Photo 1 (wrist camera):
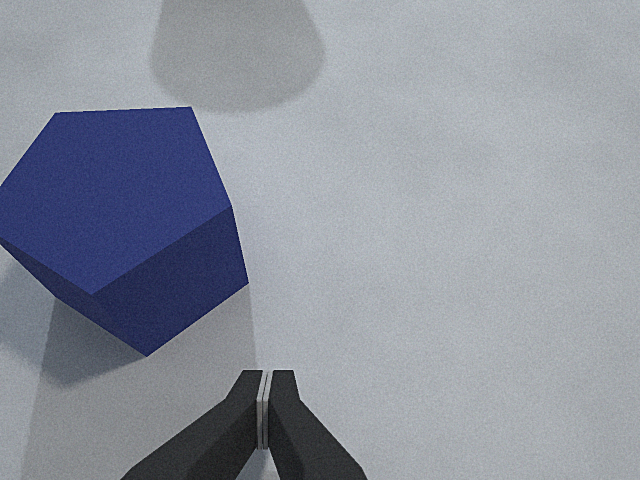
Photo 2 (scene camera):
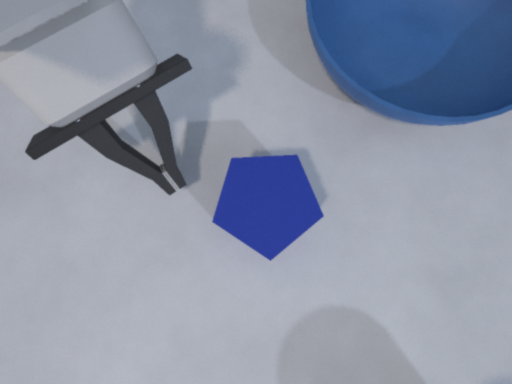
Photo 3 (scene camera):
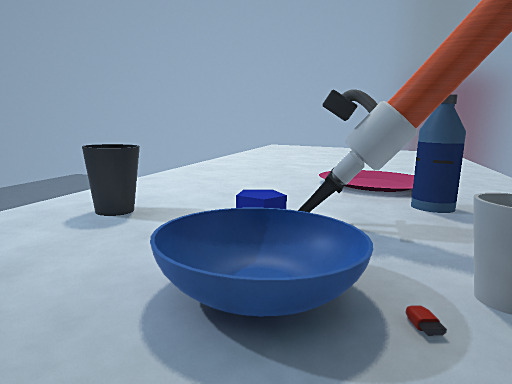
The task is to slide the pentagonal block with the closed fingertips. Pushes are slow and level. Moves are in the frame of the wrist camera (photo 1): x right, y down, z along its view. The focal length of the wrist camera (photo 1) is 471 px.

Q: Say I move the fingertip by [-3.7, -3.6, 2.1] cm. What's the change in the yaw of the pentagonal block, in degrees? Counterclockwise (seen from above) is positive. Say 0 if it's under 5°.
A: 0

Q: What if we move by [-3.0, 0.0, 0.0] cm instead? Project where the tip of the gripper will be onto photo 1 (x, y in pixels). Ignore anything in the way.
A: [153, 392]
